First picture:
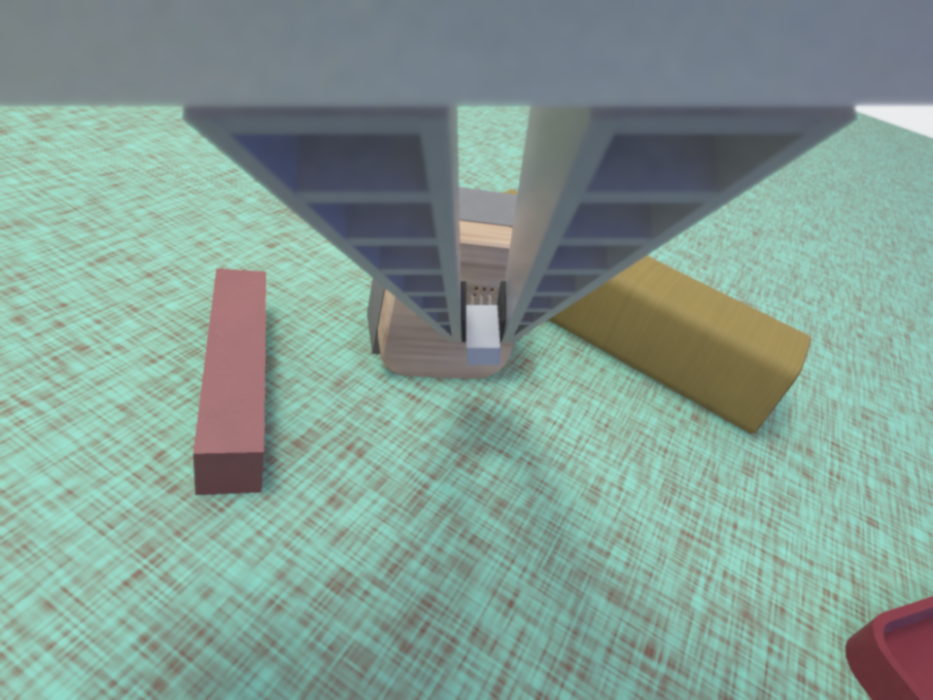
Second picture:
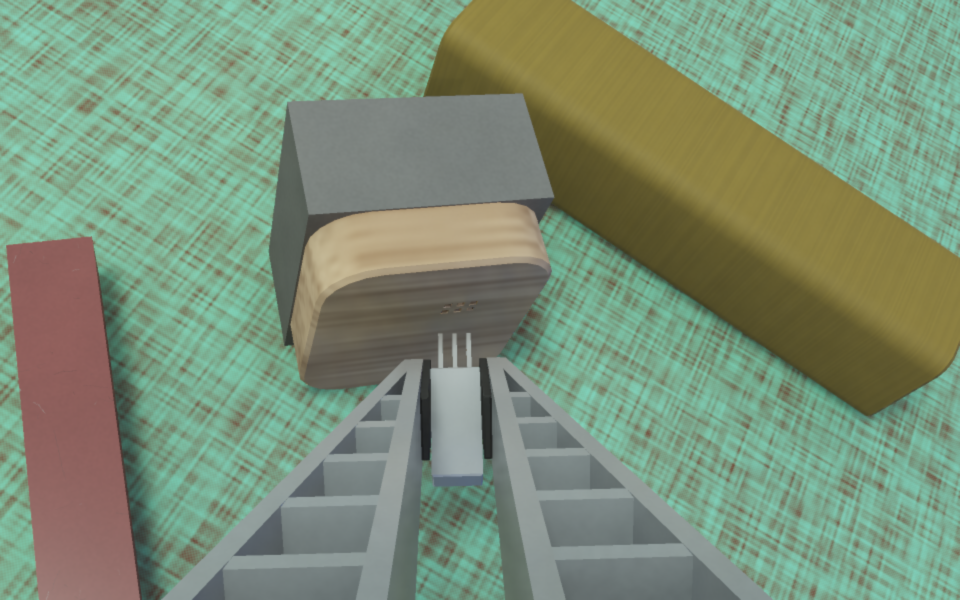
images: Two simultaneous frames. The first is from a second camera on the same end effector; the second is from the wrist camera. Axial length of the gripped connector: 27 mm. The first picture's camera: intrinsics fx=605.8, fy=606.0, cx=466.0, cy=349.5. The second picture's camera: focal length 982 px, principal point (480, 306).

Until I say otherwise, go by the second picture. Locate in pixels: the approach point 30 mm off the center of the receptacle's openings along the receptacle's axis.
(497, 459)
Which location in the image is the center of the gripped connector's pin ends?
(454, 337)
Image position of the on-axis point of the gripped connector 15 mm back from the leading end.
(456, 414)
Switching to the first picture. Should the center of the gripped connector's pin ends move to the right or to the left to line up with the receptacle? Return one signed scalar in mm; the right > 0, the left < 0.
1.5
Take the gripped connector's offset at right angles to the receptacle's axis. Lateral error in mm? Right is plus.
-1.5 mm
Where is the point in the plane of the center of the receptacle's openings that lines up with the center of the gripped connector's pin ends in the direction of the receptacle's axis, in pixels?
(476, 287)
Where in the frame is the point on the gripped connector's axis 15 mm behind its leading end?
(482, 329)
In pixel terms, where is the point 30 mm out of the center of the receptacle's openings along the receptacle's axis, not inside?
(508, 356)
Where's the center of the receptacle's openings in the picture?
(483, 293)
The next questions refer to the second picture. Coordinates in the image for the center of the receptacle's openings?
(459, 307)
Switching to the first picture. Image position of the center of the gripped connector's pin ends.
(480, 299)
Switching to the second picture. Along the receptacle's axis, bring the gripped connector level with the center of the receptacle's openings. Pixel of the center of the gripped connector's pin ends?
(446, 304)
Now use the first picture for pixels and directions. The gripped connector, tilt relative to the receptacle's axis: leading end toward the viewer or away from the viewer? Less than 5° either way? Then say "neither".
away
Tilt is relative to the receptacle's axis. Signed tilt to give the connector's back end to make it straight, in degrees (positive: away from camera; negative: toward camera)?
+7°
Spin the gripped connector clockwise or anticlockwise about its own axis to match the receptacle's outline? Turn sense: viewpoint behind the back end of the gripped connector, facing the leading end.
clockwise
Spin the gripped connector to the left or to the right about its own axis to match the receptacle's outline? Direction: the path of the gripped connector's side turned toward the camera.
right
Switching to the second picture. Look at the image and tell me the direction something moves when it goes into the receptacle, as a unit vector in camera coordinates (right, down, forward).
[-0.23, -0.89, 0.39]
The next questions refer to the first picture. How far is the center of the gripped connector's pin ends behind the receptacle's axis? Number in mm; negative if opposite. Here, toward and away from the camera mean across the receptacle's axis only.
-3.1
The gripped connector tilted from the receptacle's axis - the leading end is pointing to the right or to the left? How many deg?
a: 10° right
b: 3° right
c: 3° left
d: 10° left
a
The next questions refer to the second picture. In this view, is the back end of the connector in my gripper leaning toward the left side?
Yes
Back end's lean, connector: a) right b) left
b
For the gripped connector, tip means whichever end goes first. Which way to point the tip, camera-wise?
Toward the camera.
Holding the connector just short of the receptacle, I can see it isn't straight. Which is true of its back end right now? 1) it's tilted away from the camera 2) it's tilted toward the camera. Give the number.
2
